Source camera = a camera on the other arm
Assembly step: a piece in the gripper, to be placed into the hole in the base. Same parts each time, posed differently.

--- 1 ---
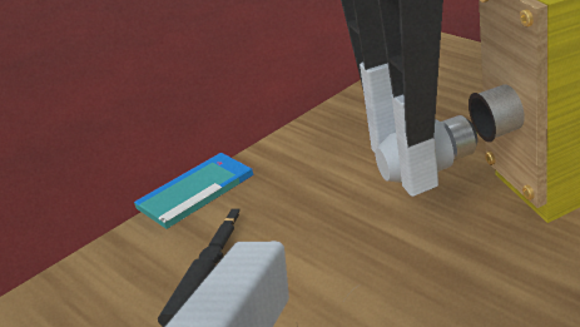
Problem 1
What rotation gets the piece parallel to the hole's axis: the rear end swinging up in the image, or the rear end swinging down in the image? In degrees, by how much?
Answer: 1 degree down
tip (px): [470, 132]

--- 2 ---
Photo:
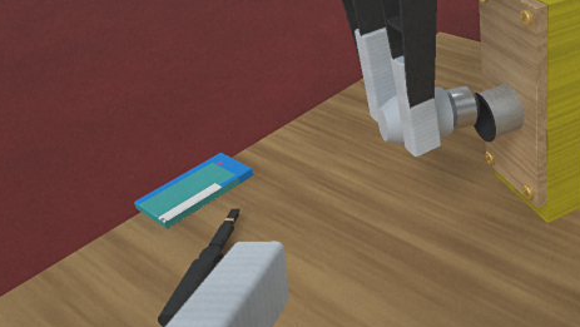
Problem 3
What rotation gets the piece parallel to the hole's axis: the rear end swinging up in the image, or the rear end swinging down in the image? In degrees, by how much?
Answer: 7 degrees down
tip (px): [473, 104]

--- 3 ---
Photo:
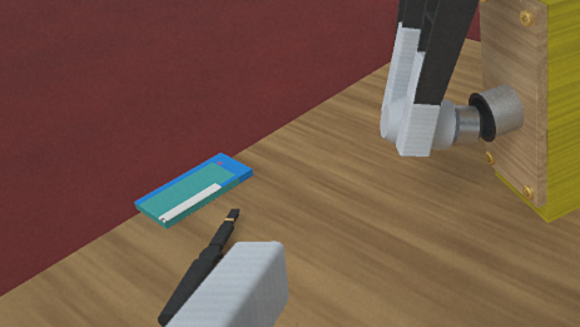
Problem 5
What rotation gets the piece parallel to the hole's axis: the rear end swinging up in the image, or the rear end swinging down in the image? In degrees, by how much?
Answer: 22 degrees down
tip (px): [477, 126]

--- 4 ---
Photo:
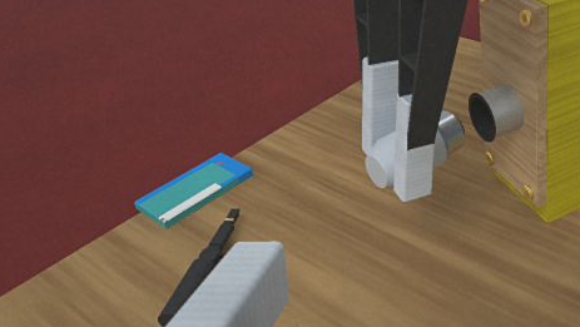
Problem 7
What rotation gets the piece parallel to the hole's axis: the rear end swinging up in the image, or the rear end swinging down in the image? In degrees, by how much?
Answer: 8 degrees up
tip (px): [455, 127]

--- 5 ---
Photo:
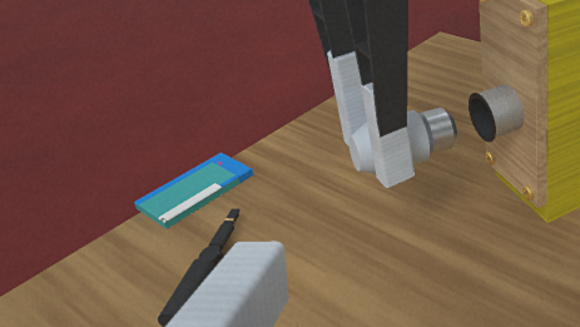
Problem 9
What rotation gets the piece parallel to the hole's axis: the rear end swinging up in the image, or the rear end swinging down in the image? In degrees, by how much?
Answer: 4 degrees down
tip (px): [450, 126]

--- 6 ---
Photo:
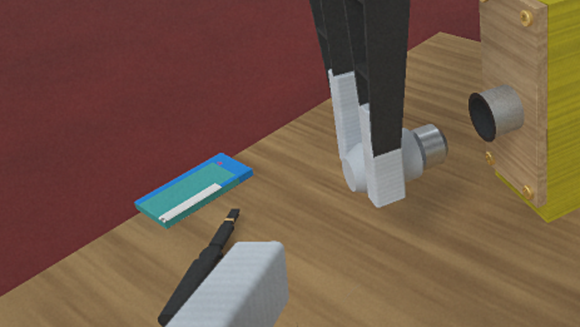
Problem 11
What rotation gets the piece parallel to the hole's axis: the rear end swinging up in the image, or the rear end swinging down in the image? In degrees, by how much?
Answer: 1 degree down
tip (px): [440, 141]

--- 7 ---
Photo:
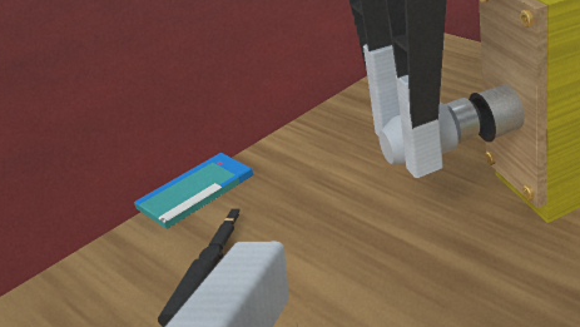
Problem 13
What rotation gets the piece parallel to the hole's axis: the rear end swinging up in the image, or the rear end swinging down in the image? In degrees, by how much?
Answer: 0 degrees
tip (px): [474, 115]

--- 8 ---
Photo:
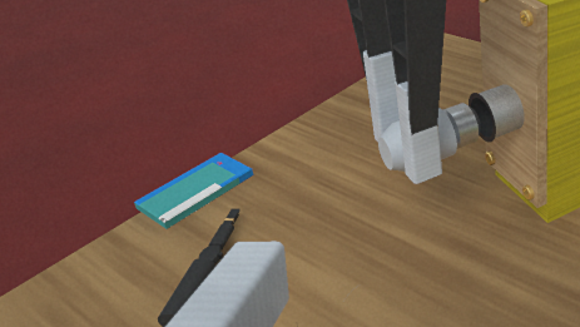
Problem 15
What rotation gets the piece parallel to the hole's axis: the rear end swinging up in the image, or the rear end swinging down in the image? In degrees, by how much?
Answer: 0 degrees
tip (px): [473, 120]
